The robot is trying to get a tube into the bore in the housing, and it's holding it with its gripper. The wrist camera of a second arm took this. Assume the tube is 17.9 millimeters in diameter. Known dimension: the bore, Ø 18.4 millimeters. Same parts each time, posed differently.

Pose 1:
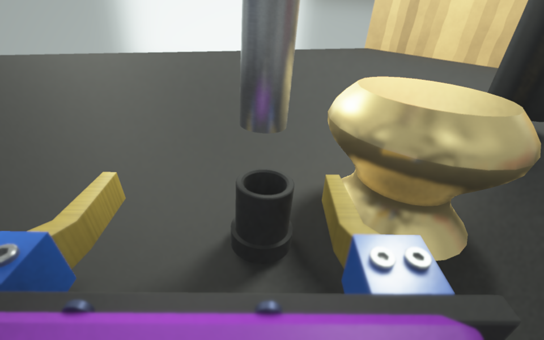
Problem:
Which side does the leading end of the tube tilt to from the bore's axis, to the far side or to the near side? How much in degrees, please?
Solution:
0°
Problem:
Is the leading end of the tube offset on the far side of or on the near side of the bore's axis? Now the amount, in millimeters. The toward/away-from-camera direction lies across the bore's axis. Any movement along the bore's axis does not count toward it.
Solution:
far side, 1.9 mm
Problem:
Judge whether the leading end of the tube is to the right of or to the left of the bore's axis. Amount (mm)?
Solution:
left, 2.5 mm
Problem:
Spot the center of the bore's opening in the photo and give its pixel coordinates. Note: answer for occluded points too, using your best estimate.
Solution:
(265, 181)

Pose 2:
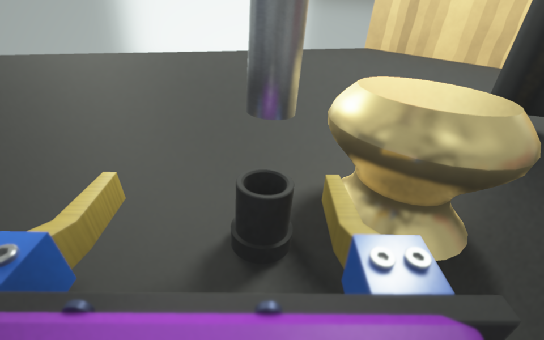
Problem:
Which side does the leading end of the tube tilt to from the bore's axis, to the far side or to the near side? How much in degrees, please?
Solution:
0°
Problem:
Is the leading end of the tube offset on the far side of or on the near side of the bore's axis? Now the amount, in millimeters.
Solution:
0.0 mm
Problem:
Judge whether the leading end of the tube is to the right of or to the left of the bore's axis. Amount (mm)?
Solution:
0.0 mm
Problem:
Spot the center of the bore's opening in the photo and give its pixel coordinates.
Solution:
(265, 181)

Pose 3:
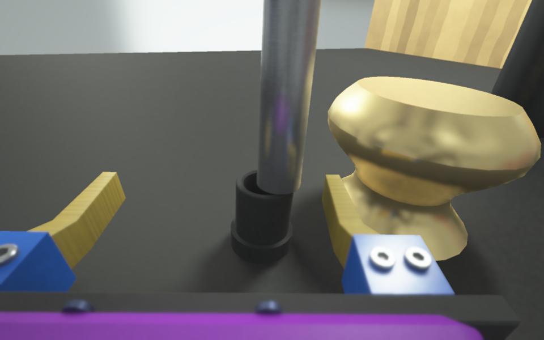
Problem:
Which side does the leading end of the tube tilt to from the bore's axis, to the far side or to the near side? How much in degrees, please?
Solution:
near side, 2°
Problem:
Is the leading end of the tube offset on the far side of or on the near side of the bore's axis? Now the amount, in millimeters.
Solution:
near side, 1.1 mm
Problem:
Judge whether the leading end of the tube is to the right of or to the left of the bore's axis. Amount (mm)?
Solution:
right, 5.5 mm
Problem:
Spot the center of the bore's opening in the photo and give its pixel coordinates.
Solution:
(265, 181)

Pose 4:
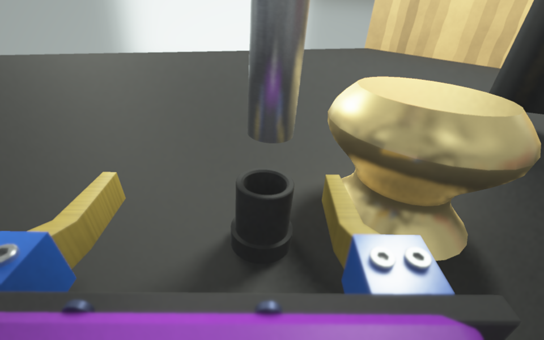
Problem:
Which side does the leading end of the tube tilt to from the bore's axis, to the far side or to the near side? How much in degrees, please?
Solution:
far side, 3°
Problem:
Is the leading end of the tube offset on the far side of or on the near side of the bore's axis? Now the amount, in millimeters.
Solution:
far side, 2.2 mm
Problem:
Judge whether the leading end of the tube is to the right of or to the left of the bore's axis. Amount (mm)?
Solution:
right, 0.4 mm
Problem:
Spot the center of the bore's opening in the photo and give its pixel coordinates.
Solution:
(265, 181)

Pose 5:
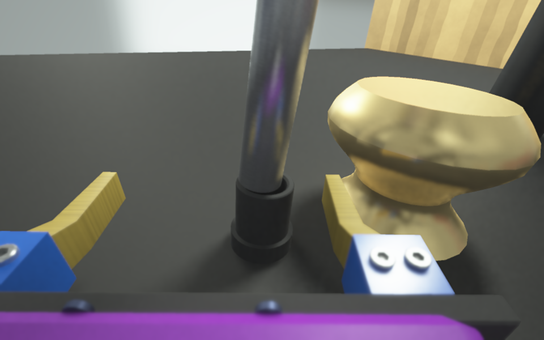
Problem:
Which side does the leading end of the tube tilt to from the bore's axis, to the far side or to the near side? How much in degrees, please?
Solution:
far side, 3°
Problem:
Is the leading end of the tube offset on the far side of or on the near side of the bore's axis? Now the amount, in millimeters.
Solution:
near side, 0.2 mm
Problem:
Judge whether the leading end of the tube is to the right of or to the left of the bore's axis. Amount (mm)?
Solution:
left, 2.3 mm
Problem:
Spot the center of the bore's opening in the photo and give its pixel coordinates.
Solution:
(265, 181)

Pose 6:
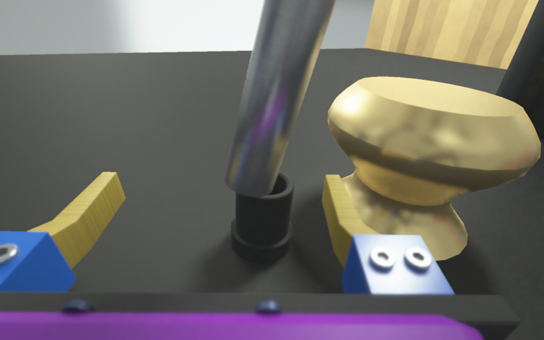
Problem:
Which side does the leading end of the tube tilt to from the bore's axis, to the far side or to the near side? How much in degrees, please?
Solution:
far side, 1°
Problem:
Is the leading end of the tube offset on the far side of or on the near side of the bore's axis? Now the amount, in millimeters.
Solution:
near side, 14.5 mm
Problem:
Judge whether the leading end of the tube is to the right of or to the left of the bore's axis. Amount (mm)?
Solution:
left, 6.3 mm
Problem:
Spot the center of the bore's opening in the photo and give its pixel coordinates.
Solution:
(265, 181)

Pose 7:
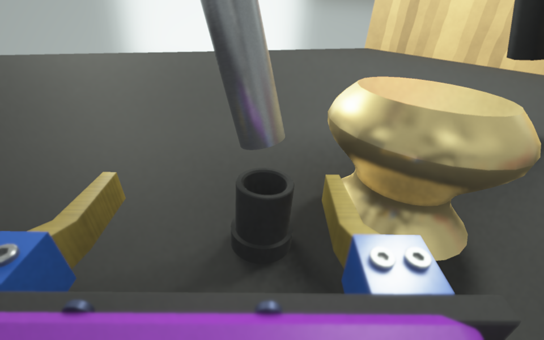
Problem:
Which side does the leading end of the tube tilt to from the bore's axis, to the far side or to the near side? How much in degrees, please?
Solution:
near side, 3°
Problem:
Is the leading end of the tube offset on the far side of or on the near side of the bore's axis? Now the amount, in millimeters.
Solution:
far side, 1.4 mm
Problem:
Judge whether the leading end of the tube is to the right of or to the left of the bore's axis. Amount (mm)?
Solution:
left, 2.3 mm
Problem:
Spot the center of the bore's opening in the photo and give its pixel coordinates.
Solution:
(265, 181)

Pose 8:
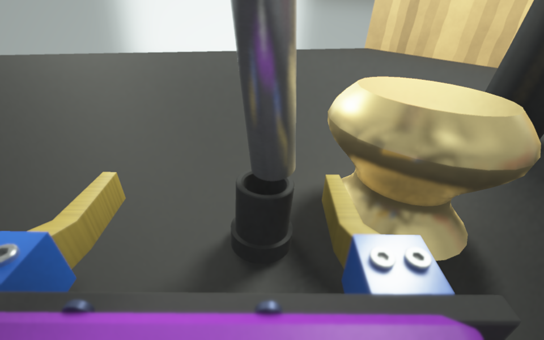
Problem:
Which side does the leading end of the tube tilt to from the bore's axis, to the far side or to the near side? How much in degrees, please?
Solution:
far side, 10°
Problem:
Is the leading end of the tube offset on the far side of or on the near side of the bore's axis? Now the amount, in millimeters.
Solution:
near side, 0.5 mm
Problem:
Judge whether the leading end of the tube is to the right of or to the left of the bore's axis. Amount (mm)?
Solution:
right, 2.7 mm
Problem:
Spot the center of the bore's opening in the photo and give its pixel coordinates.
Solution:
(265, 181)
